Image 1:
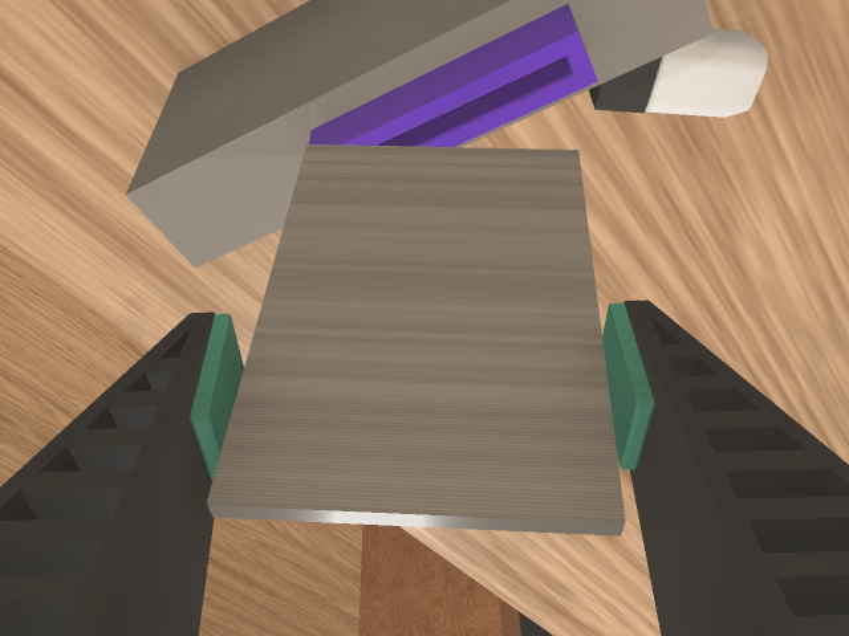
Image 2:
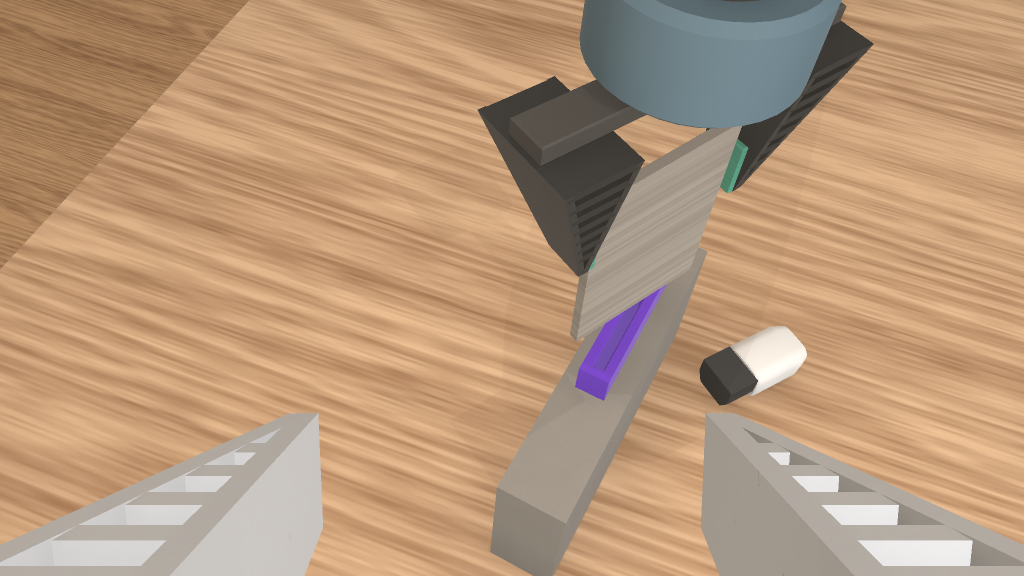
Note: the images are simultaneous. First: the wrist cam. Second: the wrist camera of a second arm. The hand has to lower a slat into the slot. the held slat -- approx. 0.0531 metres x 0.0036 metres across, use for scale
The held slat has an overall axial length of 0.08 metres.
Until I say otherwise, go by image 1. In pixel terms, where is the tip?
(441, 154)
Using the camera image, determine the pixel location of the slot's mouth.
(447, 122)
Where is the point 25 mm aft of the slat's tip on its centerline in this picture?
(435, 237)
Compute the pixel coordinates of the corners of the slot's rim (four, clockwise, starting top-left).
(331, 167), (566, 57), (573, 73), (340, 181)
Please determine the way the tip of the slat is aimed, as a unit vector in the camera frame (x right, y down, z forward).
[0.06, -0.73, 0.68]
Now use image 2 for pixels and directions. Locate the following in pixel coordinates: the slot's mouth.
(628, 314)
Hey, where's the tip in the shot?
(631, 301)
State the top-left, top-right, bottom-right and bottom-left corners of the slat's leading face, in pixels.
(569, 334), (683, 262), (690, 269), (576, 342)
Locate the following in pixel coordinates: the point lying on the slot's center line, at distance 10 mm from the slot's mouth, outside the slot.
(633, 298)
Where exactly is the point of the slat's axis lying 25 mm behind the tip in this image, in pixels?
(641, 263)
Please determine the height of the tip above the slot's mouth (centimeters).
1.0 cm
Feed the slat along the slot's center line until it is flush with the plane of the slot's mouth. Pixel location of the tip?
(626, 317)
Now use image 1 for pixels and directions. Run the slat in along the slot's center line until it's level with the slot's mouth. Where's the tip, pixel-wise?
(439, 126)
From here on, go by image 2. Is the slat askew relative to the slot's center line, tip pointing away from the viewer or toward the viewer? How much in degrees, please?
Away, 6°
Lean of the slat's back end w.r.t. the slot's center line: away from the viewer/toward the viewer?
Toward
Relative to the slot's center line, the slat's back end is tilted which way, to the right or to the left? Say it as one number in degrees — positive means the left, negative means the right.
0
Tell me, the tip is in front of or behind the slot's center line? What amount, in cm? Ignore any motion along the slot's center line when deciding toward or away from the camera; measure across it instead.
In front, 0.2 cm
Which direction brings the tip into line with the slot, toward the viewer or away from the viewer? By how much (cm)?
Away, 0.2 cm
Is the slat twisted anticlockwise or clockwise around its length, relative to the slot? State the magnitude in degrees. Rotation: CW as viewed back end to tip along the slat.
Clockwise, 26°
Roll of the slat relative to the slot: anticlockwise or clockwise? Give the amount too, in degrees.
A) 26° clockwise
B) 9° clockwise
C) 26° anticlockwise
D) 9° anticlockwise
A
